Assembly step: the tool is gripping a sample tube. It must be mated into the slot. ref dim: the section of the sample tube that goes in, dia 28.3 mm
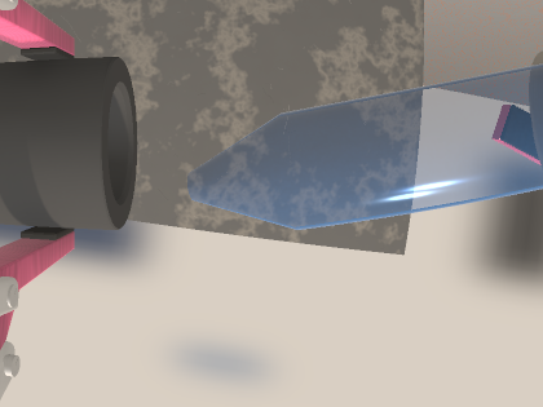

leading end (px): (191, 186)
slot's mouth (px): (122, 143)
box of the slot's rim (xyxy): [109, 86, 132, 200]
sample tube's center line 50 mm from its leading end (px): (389, 154)
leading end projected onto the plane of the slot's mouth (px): (119, 185)
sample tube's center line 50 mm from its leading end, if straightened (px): (384, 187)
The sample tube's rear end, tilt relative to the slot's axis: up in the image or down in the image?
up
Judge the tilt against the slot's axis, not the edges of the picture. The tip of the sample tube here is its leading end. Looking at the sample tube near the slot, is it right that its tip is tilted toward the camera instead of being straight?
No
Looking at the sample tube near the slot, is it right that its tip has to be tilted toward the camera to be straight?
Yes
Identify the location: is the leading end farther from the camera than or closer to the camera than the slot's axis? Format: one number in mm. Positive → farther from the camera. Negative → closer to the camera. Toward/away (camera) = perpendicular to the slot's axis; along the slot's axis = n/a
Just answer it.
-2.8
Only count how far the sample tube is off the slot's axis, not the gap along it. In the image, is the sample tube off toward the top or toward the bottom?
Bottom
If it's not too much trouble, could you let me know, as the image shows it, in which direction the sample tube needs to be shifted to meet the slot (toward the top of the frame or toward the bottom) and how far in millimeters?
Toward the top of the frame, 11.0 mm
